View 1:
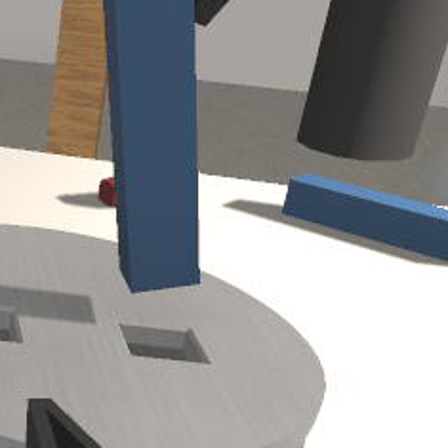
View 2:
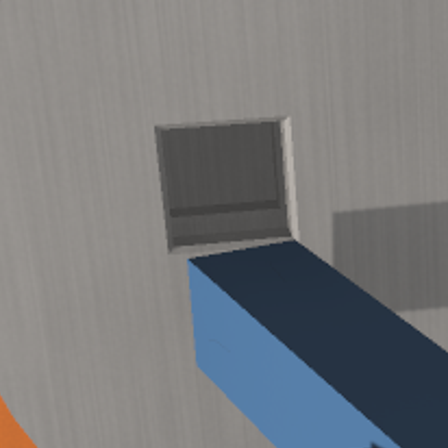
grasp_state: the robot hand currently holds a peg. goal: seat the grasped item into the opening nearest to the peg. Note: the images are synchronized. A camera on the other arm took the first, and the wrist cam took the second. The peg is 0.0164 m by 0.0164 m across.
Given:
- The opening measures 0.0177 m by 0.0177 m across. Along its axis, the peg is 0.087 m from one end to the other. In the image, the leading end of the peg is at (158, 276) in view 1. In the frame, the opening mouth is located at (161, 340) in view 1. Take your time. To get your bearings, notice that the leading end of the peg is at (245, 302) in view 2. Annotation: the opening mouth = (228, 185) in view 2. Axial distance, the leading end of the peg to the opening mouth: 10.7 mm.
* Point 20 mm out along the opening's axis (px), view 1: (182, 263)
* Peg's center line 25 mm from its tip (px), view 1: (154, 178)
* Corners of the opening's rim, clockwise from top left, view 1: (118, 320), (188, 328), (207, 362), (132, 353)
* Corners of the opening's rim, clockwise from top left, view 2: (160, 130), (284, 122), (293, 238), (174, 248)
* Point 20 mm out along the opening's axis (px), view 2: (242, 226)
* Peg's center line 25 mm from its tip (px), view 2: (317, 365)
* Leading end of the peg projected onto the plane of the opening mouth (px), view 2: (238, 278)
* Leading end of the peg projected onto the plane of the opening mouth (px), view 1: (148, 315)

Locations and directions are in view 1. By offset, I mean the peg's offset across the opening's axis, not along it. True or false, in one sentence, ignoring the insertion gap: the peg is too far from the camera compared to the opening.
True, it is too far from the camera.

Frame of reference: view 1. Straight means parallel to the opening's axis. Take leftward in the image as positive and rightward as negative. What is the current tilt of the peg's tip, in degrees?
-16°

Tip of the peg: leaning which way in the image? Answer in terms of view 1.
Right
